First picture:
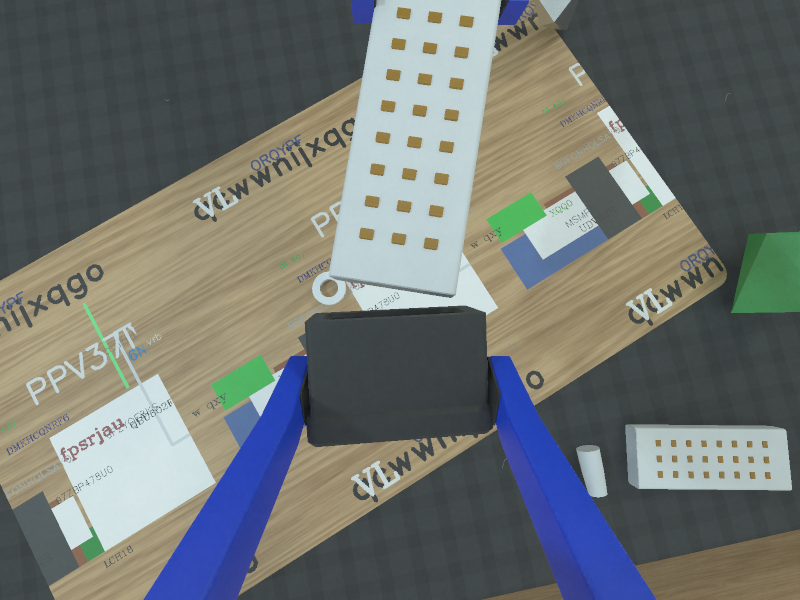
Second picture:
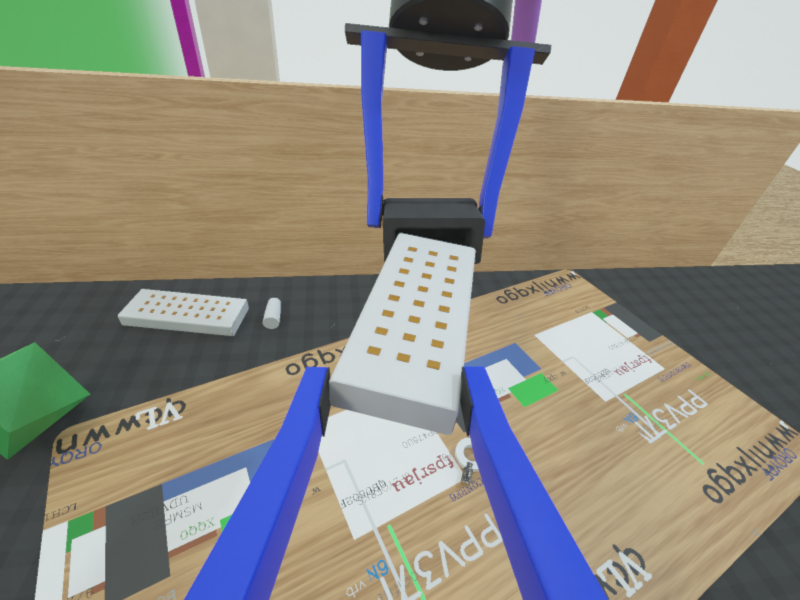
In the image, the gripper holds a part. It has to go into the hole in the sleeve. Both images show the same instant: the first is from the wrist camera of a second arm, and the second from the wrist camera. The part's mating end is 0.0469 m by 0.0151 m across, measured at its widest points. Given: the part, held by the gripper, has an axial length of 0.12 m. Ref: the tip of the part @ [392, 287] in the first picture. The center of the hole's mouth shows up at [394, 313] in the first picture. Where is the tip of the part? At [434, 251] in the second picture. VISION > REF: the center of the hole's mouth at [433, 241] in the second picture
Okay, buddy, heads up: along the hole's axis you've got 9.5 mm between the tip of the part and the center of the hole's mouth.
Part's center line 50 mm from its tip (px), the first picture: [413, 159]
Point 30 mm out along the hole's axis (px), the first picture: [390, 231]
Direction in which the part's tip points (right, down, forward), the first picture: [-0.16, 0.99, -0.05]
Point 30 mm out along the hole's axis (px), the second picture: [438, 260]
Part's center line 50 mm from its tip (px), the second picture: [421, 298]
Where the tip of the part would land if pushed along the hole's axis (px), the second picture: [433, 245]
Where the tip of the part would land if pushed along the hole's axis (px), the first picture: [393, 312]
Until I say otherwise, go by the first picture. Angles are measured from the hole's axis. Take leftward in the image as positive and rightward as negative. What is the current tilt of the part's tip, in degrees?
12°
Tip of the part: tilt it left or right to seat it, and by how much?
Right by 12°
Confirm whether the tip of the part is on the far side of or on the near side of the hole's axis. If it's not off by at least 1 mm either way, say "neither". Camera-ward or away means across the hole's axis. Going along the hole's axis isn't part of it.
Far side
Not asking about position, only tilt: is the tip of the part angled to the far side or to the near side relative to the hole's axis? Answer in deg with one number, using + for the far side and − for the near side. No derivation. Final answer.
-7
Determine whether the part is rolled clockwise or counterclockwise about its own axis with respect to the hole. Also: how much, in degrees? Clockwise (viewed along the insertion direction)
Clockwise, 7°
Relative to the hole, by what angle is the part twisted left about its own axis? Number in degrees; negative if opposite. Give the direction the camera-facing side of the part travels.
7
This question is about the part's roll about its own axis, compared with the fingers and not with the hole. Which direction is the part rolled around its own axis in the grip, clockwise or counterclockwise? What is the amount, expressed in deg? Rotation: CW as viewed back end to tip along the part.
Clockwise, 7°
